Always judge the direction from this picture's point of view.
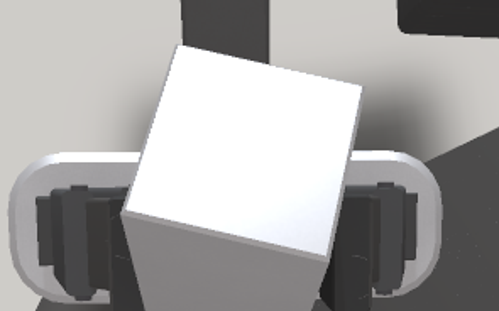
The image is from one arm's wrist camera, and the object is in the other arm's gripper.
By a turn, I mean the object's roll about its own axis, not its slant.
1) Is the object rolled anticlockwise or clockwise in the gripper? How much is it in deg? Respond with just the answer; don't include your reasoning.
clockwise, 15 deg
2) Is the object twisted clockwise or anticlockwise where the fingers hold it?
clockwise
